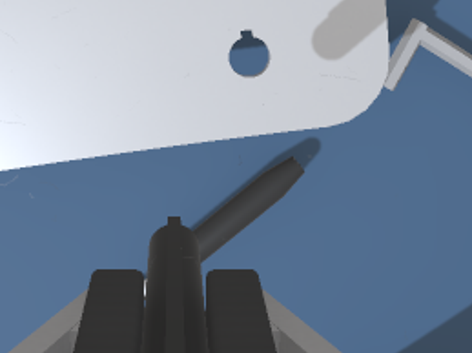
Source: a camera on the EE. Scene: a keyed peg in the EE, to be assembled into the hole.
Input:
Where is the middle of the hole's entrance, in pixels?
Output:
(249, 57)

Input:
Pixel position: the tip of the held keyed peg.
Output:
(174, 246)

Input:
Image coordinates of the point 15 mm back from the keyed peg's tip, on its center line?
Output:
(174, 295)

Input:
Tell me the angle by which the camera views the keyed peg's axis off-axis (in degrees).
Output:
24°

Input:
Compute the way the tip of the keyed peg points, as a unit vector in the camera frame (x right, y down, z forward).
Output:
[0.00, -0.38, 0.93]

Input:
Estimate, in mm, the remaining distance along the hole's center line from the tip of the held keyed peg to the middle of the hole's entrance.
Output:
Can't tell exactly from nearly end-on: probably 21 to 35 mm. A side view would settle it.

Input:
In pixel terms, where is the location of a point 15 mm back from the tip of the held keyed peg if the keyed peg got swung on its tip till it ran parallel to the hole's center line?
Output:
(174, 295)

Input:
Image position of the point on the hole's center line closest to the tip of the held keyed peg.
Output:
(274, 90)

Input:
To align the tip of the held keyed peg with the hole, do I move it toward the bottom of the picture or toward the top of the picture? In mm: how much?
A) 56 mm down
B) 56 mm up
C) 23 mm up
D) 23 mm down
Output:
C

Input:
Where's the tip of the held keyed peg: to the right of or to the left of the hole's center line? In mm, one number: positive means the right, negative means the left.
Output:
-13

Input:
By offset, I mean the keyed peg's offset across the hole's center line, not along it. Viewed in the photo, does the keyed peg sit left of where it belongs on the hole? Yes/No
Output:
Yes
